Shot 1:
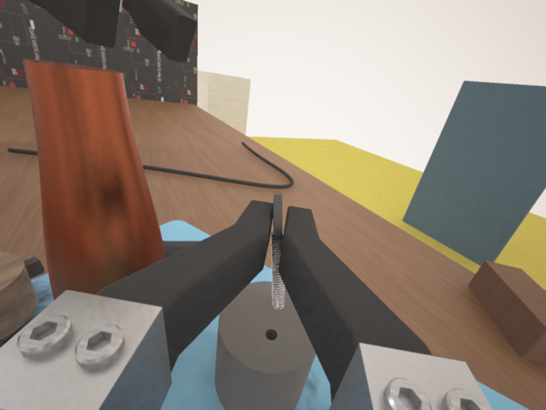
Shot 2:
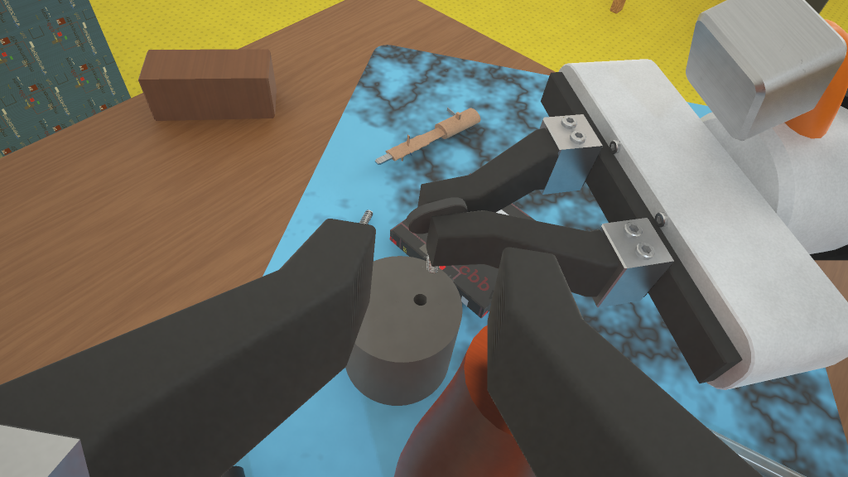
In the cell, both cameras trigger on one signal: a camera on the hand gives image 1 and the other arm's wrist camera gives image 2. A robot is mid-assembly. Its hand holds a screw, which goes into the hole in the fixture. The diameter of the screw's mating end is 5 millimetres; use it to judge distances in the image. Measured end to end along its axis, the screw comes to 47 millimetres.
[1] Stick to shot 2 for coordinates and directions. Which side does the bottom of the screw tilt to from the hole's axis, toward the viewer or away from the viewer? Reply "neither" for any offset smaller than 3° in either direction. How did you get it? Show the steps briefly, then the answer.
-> Bottom at (432, 267)
30 mm back along its center line: (435, 230)
If it were straight, that would be at (440, 217)
The difference has a component of 12.9 px toward the viewer
At about 2.26 px/mm, that's 12.9 / 2.26 = 5.7 mm
Its upper end leans asin(5.7 / 30) = 11° that way, so its bottom points away from the viewer
Final answer: away
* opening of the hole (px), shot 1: (271, 334)
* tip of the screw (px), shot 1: (278, 305)
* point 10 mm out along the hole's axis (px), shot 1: (274, 319)
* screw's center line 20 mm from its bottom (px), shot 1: (278, 263)
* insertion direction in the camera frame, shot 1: [-0.15, 0.88, 0.44]
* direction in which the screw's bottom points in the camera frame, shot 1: [0.01, 0.94, 0.34]
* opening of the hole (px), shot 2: (420, 299)
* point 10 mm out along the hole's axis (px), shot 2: (422, 286)
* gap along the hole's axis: 22.6 mm
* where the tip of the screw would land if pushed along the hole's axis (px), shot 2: (427, 298)
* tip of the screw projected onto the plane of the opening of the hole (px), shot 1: (270, 340)
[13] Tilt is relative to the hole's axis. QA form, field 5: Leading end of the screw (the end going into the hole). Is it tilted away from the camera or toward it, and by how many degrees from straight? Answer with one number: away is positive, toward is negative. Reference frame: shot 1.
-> -5°
